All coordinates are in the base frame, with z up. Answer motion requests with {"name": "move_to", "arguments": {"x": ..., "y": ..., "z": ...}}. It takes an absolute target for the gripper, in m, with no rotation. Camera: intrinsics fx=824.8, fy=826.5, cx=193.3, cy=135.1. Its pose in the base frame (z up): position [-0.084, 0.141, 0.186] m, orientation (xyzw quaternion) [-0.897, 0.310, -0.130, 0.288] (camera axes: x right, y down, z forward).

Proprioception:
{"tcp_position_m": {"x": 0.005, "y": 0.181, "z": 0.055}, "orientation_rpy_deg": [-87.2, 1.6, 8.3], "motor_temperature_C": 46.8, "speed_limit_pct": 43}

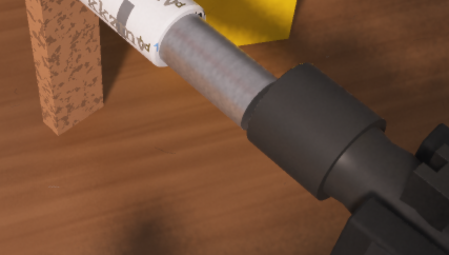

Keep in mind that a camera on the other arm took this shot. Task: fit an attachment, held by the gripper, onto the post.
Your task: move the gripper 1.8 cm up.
{"name": "move_to", "arguments": {"x": 0.005, "y": 0.181, "z": 0.073}}
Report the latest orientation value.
[-87.2, 1.6, 8.3]
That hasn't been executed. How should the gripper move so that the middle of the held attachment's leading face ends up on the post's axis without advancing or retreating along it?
{"name": "move_to", "arguments": {"x": 0.003, "y": 0.181, "z": 0.053}}
